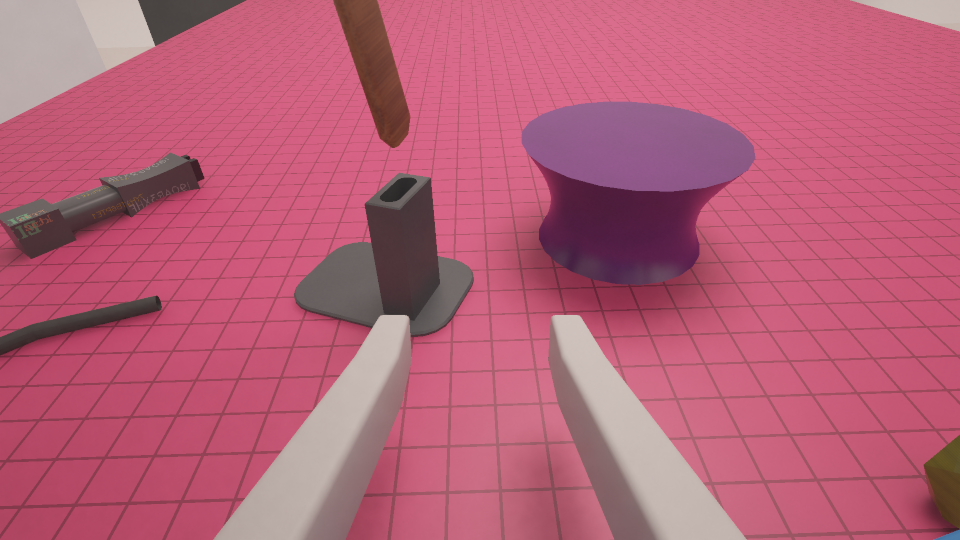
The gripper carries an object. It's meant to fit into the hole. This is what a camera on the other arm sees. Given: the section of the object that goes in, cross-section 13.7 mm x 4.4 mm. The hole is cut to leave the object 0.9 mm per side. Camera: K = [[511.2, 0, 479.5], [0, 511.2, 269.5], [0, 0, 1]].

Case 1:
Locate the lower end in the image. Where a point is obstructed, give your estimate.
(399, 139)
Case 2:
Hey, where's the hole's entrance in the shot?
(398, 189)
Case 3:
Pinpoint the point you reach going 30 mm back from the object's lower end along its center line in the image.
(363, 25)
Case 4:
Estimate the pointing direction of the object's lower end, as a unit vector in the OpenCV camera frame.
[0.17, 0.72, 0.68]
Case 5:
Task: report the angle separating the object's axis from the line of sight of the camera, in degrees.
63°
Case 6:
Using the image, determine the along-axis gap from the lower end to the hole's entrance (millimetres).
14.3 mm
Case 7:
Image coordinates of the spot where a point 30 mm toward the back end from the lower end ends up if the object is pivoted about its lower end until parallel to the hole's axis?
(384, 19)
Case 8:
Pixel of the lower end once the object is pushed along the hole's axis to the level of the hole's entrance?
(405, 186)
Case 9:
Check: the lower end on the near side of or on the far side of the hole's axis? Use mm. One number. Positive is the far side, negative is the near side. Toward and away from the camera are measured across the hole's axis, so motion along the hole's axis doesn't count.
1.0
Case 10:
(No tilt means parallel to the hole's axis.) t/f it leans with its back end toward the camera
true
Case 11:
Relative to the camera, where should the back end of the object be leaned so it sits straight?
Away from the camera
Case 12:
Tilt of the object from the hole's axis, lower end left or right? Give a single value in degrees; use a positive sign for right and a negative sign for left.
10
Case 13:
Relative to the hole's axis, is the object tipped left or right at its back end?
Left
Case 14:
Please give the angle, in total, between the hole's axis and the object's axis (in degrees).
11°
